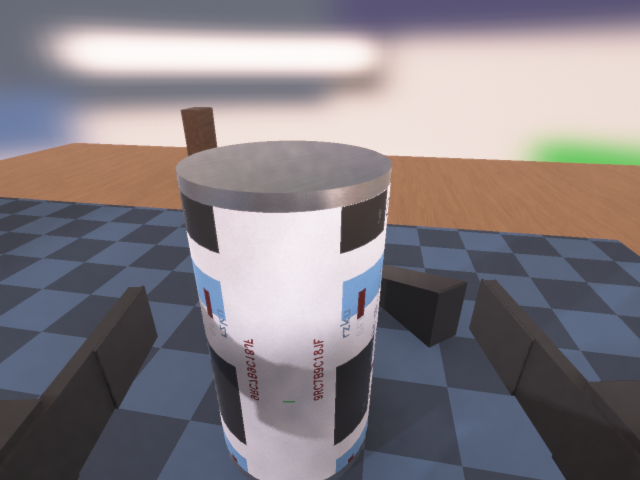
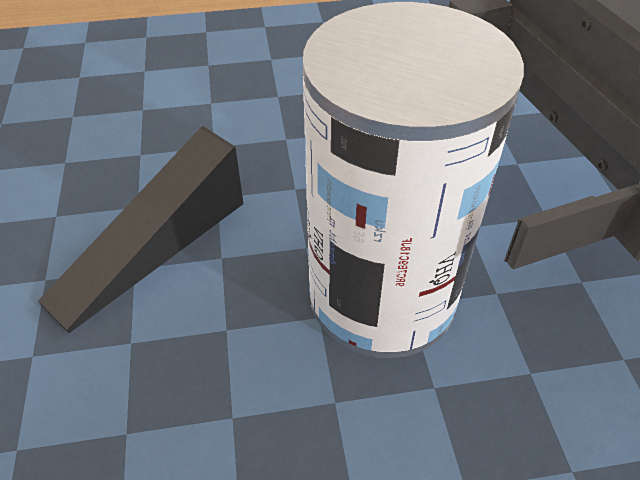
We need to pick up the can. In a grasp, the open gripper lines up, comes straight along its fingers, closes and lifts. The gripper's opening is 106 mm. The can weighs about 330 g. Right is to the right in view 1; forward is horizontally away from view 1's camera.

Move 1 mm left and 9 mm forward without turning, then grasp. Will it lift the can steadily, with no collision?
Yes.

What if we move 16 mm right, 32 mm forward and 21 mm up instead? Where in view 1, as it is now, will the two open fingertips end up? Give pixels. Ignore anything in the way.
[218, 214] and [492, 211]

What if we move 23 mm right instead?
[222, 312] and [542, 304]

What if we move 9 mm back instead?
[138, 330] and [486, 322]

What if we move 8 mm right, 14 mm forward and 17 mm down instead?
[198, 325] and [472, 318]

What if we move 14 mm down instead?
[160, 345] and [466, 337]

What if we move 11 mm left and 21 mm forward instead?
[147, 277] and [425, 271]

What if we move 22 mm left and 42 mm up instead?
[34, 185] and [424, 182]

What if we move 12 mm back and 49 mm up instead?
[83, 172] and [535, 169]
